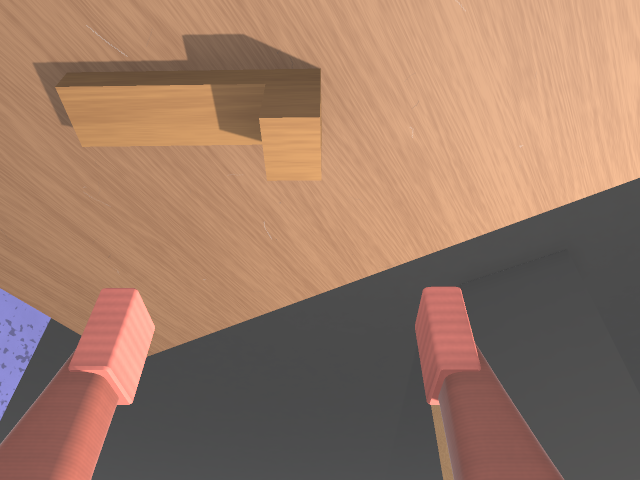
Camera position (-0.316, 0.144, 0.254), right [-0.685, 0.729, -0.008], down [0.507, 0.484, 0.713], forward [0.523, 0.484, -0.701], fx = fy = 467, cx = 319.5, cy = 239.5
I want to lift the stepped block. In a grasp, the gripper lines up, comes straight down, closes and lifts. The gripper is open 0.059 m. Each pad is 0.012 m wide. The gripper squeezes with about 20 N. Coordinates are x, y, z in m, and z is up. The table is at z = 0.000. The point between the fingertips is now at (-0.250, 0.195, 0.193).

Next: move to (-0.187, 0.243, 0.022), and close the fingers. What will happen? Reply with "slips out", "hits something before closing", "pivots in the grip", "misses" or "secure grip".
secure grip

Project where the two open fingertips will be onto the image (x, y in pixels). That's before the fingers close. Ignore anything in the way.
(246, 153) and (345, 152)

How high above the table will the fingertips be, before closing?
0.022 m
